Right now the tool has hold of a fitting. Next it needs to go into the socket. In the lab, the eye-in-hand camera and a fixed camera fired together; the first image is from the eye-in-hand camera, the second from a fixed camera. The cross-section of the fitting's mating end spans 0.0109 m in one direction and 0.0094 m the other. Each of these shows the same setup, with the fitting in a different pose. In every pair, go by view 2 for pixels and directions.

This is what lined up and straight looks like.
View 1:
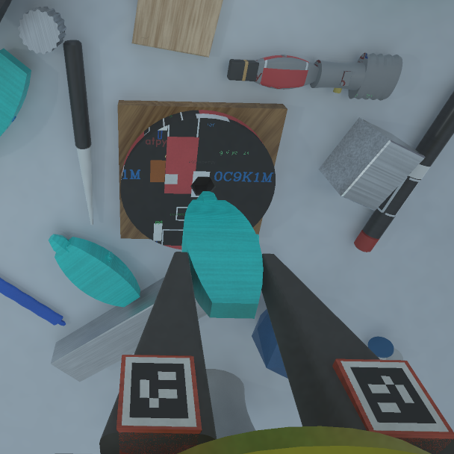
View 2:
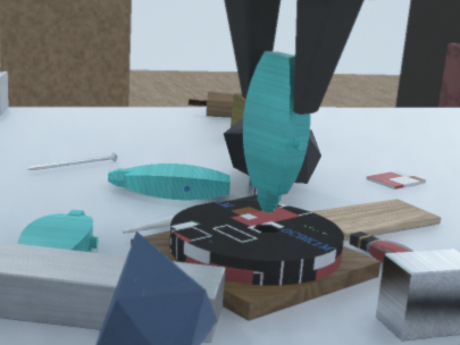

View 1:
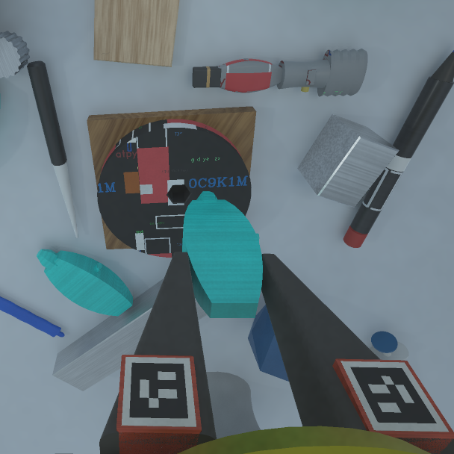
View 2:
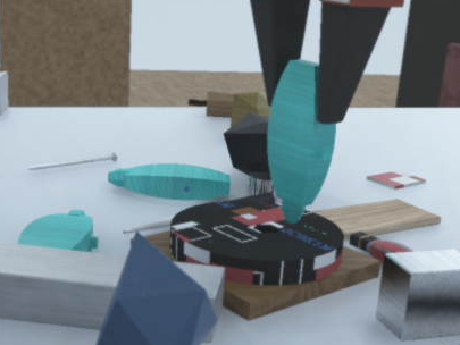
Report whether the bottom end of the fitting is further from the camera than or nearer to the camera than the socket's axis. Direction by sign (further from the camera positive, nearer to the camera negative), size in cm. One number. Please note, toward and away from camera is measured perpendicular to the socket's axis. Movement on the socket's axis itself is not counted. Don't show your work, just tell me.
-0.64
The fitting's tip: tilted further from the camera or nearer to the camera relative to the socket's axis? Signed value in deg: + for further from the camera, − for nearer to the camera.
0
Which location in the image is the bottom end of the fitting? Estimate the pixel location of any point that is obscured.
(292,221)
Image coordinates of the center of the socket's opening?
(266,228)
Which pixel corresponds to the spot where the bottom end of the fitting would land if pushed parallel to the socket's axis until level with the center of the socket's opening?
(290,235)
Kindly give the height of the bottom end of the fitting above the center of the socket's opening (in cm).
0.66
